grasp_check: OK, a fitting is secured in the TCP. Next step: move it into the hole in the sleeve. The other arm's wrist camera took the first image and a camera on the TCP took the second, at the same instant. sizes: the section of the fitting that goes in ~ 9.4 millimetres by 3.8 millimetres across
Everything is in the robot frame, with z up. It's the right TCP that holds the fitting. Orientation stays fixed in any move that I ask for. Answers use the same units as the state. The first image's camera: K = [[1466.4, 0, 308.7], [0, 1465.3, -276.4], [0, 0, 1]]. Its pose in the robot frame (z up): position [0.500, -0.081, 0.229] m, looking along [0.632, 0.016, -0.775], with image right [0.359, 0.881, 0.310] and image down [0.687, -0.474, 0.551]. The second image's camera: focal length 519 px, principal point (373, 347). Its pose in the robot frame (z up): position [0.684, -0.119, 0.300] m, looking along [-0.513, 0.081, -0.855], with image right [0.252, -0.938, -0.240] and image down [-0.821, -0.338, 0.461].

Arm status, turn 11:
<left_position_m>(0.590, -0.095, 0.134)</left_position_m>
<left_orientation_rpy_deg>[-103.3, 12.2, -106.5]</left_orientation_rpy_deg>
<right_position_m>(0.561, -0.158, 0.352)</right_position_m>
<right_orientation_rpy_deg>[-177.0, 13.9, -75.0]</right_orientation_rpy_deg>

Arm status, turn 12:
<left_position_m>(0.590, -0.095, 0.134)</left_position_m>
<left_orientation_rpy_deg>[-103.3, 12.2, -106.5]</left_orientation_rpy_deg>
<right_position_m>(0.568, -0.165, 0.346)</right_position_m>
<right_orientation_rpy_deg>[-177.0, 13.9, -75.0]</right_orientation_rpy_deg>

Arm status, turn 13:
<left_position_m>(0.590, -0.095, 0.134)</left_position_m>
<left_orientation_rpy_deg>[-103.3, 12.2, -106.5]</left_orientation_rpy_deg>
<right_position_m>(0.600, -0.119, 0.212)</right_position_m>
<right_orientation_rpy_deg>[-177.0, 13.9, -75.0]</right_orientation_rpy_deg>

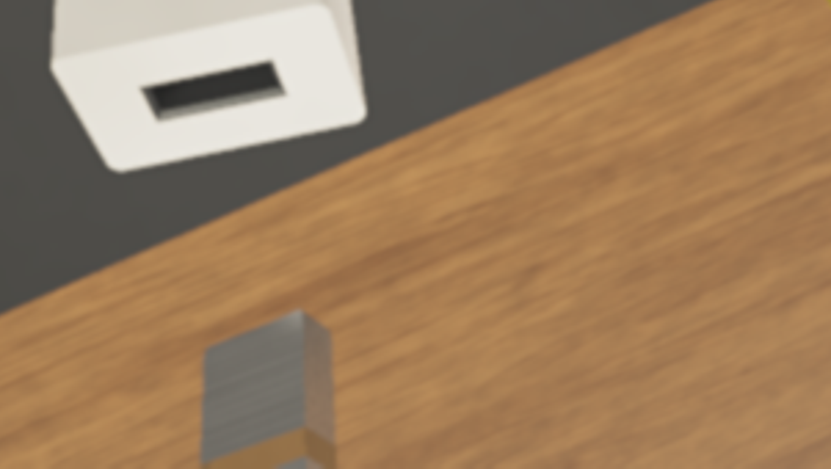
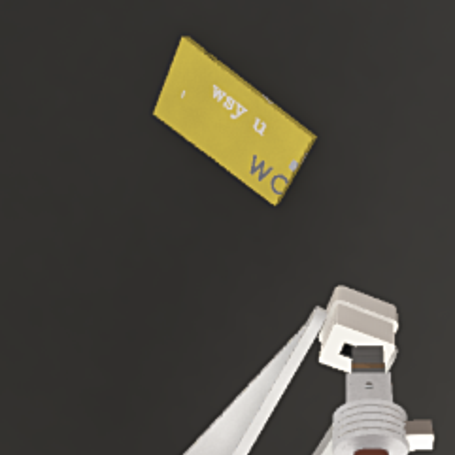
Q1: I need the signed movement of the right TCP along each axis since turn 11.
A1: (0.039, 0.039, -0.140)
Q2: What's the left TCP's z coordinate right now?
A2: 0.134
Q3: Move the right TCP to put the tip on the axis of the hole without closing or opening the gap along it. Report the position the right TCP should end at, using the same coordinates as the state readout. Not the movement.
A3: (0.589, -0.118, 0.212)
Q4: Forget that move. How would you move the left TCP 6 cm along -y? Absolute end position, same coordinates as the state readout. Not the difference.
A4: (0.590, -0.155, 0.134)
